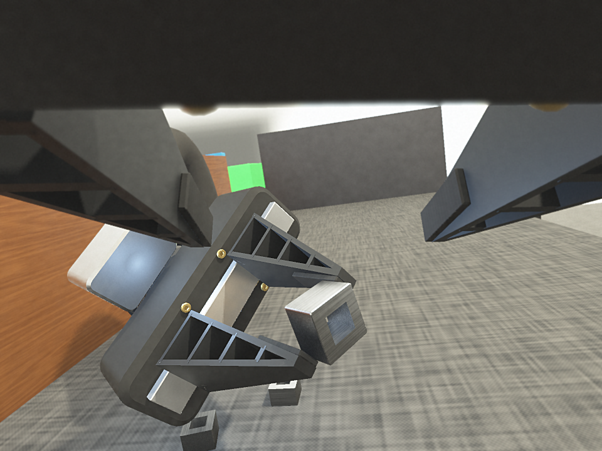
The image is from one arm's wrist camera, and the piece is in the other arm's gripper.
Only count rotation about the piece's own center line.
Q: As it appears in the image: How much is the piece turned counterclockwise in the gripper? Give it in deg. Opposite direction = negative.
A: -30

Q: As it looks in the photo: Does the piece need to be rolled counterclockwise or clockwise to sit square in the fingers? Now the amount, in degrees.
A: counterclockwise, 30 deg
